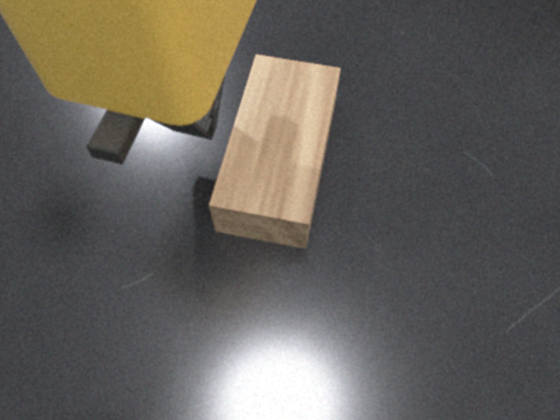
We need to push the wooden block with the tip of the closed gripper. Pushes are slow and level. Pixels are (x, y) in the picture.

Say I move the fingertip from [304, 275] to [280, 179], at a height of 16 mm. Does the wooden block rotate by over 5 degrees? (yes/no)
no
